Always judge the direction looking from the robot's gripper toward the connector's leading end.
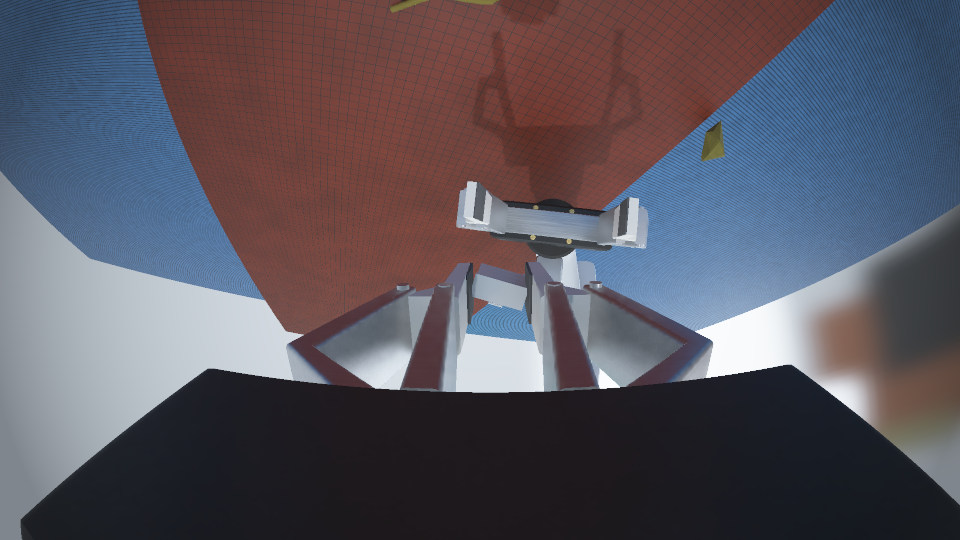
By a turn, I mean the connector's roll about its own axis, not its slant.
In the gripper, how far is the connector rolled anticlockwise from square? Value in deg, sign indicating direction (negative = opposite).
-17

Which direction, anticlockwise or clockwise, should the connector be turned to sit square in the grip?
Anticlockwise

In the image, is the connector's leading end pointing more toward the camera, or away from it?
Away
